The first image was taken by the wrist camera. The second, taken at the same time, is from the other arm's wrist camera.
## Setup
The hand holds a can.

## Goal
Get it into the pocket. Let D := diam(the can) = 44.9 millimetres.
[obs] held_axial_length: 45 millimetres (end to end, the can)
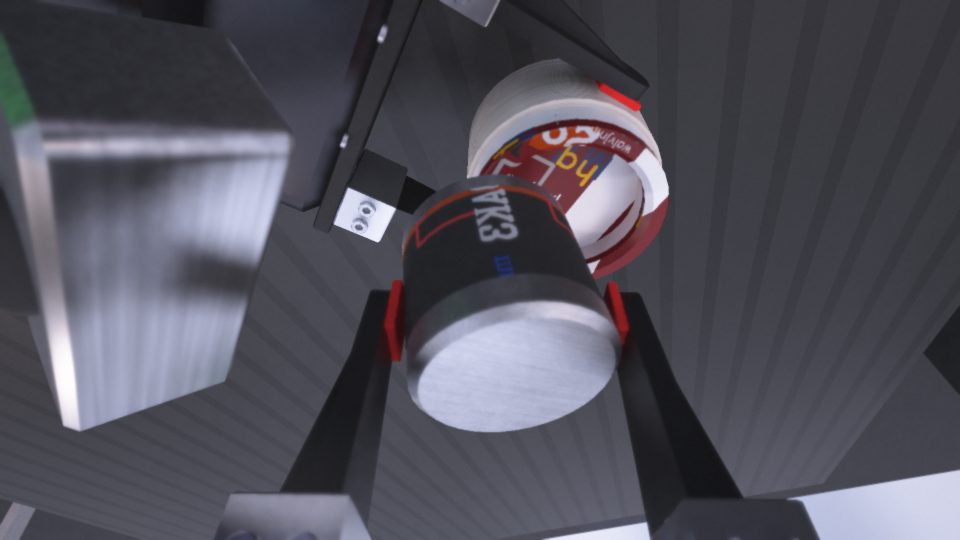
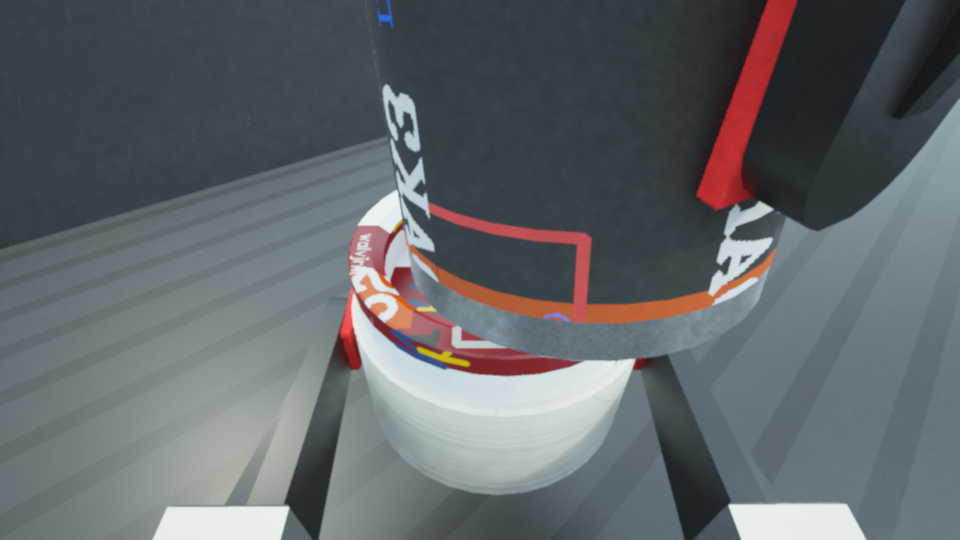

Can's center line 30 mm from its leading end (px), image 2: (589, 7)
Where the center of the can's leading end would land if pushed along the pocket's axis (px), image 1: (485, 209)
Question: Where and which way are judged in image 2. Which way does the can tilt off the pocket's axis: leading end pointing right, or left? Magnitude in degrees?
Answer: Right, 5 degrees
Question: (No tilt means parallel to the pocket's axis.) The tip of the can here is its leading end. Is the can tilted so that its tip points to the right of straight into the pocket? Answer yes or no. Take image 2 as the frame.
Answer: yes
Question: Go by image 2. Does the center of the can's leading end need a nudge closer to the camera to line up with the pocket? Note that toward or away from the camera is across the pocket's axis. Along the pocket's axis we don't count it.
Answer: No
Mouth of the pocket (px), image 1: (567, 218)
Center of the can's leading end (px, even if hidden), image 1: (485, 241)
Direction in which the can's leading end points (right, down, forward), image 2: [0.06, 0.83, 0.55]
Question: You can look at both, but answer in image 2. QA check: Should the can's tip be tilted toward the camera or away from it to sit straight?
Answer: The tip should be tilted 7° away from the camera.
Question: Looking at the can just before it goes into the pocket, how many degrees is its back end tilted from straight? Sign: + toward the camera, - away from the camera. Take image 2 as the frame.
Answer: -7°
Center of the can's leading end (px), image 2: (575, 256)
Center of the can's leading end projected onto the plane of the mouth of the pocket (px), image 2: (561, 327)
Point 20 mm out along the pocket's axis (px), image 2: (505, 143)
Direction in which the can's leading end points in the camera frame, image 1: [-0.14, -0.69, 0.71]
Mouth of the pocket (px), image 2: (500, 239)
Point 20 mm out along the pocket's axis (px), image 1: (576, 263)
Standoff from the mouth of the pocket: 14.7 mm
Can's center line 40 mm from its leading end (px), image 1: (513, 362)
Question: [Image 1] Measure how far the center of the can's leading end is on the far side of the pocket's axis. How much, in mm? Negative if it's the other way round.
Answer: -6.8
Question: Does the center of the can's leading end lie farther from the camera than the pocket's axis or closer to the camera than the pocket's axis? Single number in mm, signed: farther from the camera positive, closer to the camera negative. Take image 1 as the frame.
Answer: -6.8
